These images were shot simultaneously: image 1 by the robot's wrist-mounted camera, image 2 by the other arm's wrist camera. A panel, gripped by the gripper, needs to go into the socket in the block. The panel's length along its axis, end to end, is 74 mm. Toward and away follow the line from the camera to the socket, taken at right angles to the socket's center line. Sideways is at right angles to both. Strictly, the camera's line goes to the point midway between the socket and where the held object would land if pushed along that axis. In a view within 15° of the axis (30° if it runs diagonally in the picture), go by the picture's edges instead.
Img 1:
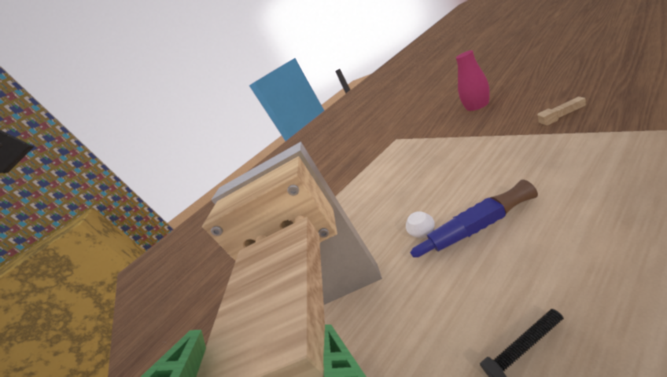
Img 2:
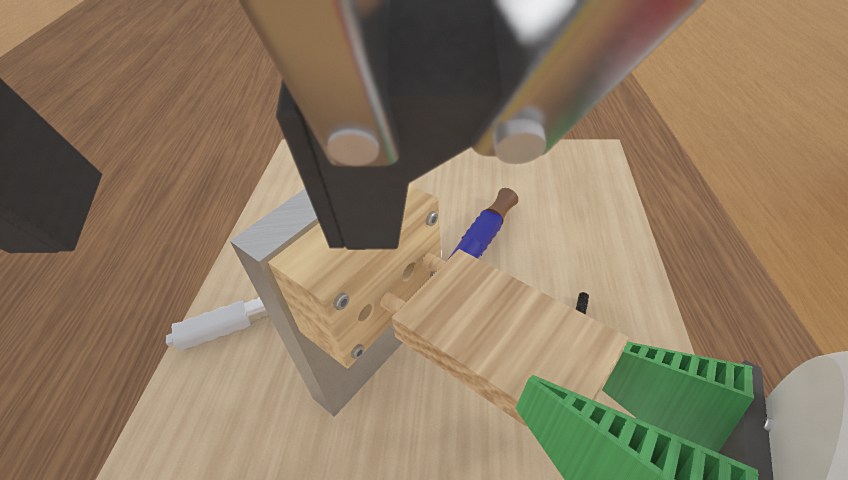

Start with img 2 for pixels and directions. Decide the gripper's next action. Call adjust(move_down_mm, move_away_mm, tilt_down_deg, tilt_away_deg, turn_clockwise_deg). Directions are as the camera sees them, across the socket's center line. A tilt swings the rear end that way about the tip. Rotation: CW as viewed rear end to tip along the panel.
adjust(7.6, -3.3, 0, 0, -1)
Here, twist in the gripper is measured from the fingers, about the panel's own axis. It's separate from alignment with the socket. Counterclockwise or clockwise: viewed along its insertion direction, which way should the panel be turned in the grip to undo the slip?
It should be turned clockwise in the grip.
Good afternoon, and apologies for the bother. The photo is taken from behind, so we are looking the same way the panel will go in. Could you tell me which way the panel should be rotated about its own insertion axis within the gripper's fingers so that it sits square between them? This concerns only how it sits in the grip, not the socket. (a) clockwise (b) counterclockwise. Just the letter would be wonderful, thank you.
a
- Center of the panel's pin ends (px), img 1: (281, 229)
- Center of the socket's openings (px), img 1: (268, 235)
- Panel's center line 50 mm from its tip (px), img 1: (268, 314)
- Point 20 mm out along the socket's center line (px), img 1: (263, 262)
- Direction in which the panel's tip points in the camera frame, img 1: [-0.09, -0.45, 0.89]
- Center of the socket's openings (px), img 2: (388, 292)
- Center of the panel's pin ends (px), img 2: (405, 277)
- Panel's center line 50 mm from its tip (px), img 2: (526, 349)
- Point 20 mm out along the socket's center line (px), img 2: (432, 319)
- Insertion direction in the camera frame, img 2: [-0.78, -0.41, 0.47]
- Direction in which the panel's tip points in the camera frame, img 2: [-0.78, -0.41, 0.47]
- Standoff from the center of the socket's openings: 1.2 mm
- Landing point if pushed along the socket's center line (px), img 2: (403, 276)
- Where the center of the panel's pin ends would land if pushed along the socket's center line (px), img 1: (281, 228)
